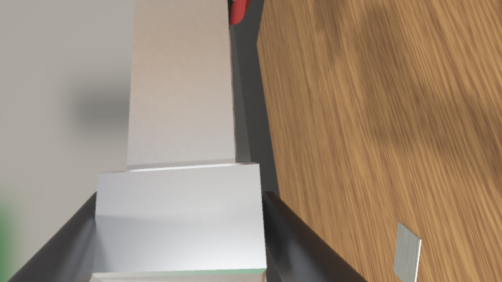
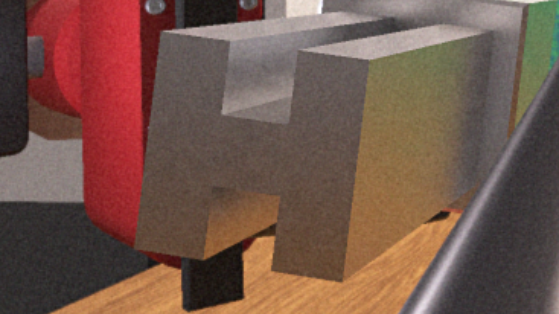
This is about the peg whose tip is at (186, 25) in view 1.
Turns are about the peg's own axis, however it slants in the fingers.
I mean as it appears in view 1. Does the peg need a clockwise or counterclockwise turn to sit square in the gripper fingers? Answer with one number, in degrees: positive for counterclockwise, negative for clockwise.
-9
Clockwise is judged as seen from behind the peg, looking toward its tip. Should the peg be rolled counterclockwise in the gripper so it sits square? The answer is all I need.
no
